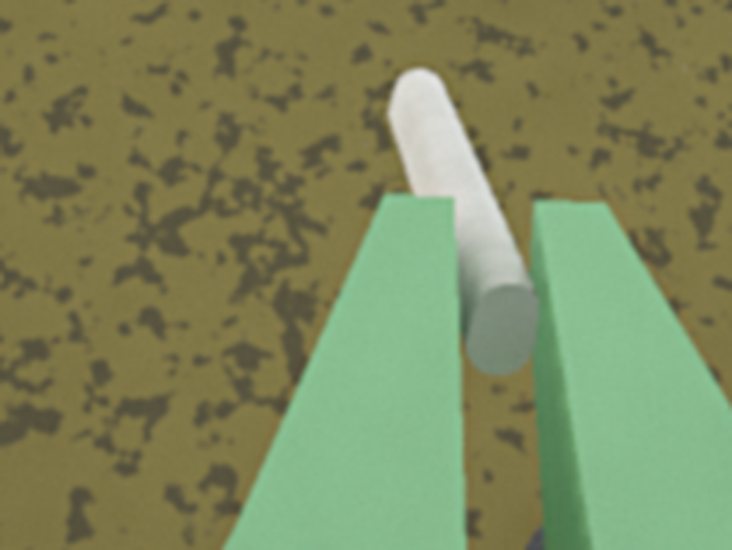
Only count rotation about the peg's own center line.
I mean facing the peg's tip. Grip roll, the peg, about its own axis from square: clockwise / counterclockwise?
Counterclockwise

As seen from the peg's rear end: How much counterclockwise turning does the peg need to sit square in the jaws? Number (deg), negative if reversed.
13
